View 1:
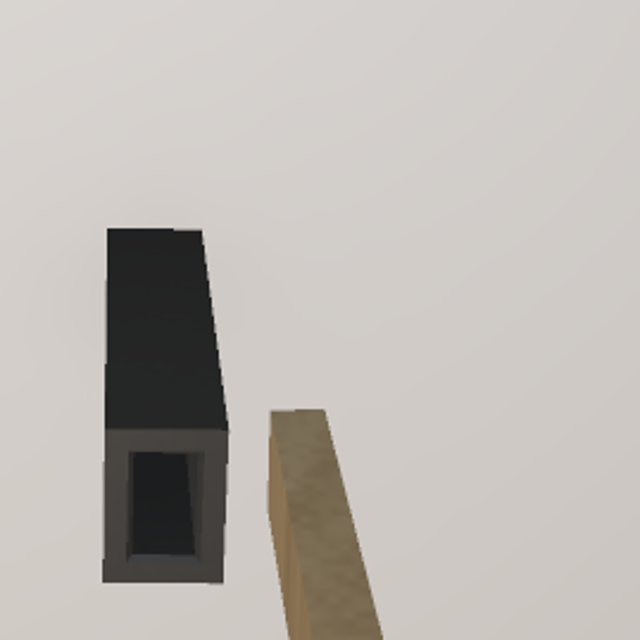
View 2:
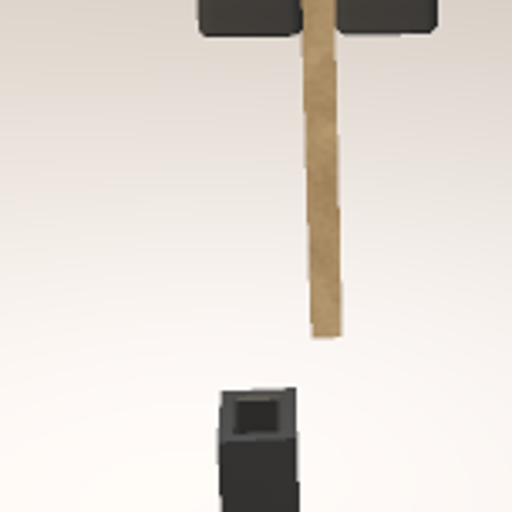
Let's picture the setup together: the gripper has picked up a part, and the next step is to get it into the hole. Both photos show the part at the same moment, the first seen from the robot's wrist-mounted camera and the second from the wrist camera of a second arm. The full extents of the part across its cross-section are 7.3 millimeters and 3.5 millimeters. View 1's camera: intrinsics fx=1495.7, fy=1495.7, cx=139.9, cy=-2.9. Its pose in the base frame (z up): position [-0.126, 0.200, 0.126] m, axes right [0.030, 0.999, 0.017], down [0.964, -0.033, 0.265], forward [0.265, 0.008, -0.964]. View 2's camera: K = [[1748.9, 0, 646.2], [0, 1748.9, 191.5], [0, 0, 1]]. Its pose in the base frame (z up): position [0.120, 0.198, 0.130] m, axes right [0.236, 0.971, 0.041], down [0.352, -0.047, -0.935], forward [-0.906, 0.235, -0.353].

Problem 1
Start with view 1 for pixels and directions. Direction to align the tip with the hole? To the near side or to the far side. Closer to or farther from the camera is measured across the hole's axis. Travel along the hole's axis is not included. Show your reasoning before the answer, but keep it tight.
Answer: View 1: tip at (295, 459), hole at (164, 507)
View 2: tip at (325, 324), hole at (257, 414)
Let g be the gap along the axis, d the offset away from view 1's camera, and s the offset to the right in view 1
s ≈ 9.2 mm
In view 1 it looks -2.5 mm out along the axis: 0.56 g + 0.82 d - 0.06 s = -2.5
In view 2 it looks 10.0 mm out along the axis: 0.88 g - 0.46 d + 0.05 s = 10.0
Solving: g = 7.1 mm, d = -7.2 mm
Answer: Far side
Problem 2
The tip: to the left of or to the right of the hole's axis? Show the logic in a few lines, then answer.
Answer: Tip at (295, 459), hole at (164, 507)
Gap along the axis ≈ 7.0 mm
Pushed straight in, it lands at (284, 402)
Its miss has a component of 131.2 px right
Scale that way ≈ 14.32 px/mm
Offset = 131.2 / 14.32 = 9.2 mm
Answer: Right
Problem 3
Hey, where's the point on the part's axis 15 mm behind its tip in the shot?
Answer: (327, 613)
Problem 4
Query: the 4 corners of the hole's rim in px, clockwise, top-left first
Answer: (133, 455), (198, 456), (195, 558), (131, 558)
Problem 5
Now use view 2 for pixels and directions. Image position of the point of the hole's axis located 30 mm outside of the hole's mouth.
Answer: (247, 168)
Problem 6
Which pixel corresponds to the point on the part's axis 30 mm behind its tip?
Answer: (319, 82)
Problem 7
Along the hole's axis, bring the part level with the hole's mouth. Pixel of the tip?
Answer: (327, 377)
